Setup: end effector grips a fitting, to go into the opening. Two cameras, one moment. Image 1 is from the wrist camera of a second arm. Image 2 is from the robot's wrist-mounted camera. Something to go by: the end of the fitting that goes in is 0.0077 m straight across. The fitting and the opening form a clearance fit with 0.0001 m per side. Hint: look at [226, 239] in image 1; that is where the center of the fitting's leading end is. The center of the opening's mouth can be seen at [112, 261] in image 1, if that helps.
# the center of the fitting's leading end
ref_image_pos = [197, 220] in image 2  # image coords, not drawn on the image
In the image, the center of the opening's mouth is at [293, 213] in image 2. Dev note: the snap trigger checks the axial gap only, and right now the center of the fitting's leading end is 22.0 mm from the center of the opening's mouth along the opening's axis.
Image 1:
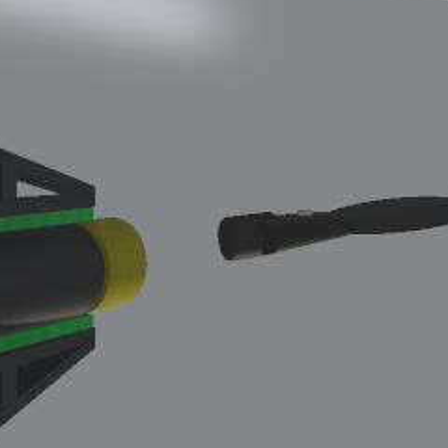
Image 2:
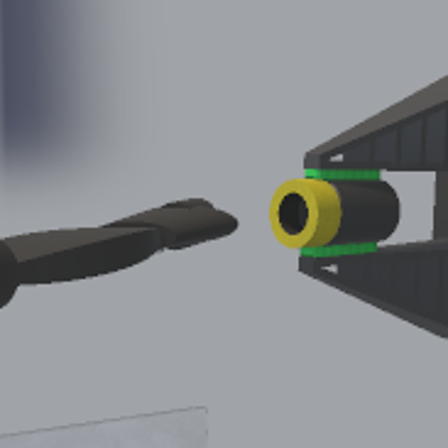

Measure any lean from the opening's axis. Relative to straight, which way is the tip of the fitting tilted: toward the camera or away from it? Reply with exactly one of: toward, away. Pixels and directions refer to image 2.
away
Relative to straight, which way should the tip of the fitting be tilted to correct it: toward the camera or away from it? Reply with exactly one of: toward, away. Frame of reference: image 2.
toward
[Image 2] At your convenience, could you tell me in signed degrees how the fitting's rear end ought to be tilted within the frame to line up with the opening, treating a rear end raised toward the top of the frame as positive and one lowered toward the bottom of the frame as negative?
+5°
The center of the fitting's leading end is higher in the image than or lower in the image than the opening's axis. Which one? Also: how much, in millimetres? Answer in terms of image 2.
Lower, 0.5 mm
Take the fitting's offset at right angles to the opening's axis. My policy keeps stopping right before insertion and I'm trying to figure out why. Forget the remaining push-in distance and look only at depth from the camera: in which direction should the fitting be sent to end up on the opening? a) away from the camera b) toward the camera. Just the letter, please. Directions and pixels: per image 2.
a
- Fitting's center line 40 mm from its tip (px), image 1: [416, 211]
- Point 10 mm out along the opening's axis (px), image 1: [167, 251]
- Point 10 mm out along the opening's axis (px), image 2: [251, 215]
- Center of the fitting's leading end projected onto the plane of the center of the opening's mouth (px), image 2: [295, 216]
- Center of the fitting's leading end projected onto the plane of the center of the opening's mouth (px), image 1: [116, 258]
